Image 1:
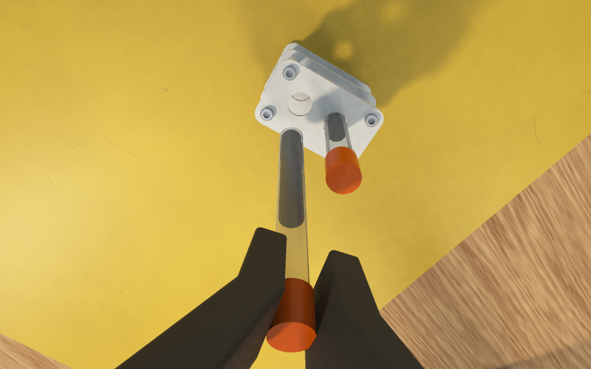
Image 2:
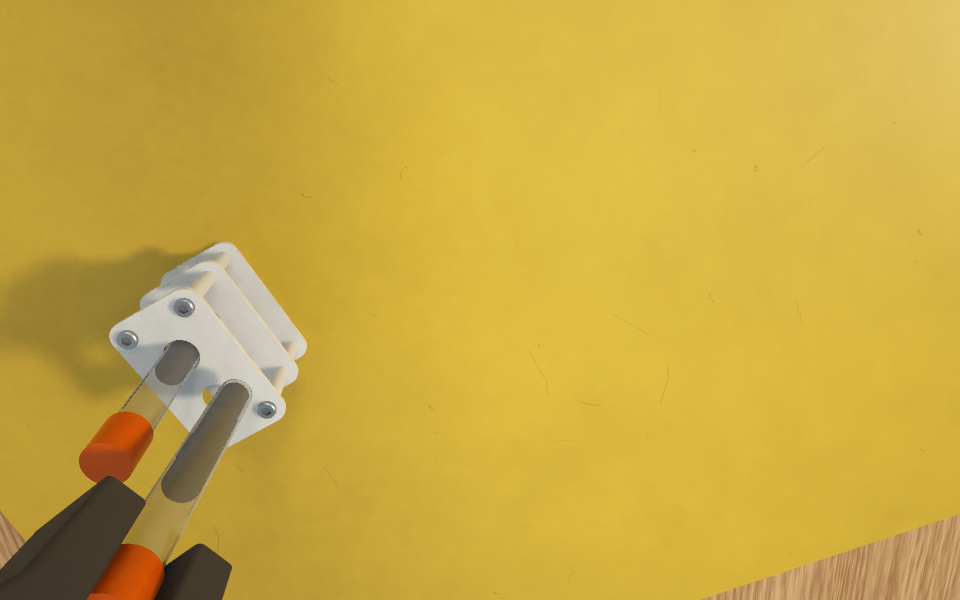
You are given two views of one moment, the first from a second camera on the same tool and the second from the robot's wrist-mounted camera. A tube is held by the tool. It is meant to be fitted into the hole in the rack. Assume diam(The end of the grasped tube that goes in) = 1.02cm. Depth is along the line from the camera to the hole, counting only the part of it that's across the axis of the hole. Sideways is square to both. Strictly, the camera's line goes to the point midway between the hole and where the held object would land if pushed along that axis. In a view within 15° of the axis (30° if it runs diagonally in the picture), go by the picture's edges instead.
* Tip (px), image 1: (291, 136)
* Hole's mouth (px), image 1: (300, 104)
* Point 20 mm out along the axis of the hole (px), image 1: (298, 118)
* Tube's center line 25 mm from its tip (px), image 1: (291, 167)
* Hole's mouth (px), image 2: (218, 399)
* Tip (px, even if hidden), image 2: (235, 393)
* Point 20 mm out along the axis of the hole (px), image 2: (200, 434)
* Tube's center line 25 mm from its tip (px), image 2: (215, 428)
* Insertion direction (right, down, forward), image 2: [-0.08, -0.39, 0.92]
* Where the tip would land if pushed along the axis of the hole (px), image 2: (243, 377)
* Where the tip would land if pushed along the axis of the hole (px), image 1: (292, 128)
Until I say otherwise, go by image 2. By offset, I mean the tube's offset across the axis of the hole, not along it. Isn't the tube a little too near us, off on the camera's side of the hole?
Yes
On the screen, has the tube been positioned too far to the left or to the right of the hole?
It has been positioned too far to the right.
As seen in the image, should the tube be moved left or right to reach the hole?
Left
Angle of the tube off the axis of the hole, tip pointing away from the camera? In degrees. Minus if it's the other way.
+8.4
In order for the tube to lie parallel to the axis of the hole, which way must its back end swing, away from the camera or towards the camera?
Away
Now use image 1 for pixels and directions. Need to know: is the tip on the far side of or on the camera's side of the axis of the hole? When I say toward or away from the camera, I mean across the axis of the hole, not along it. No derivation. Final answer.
Far side
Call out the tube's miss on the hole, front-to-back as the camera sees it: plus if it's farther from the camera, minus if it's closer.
+12 mm
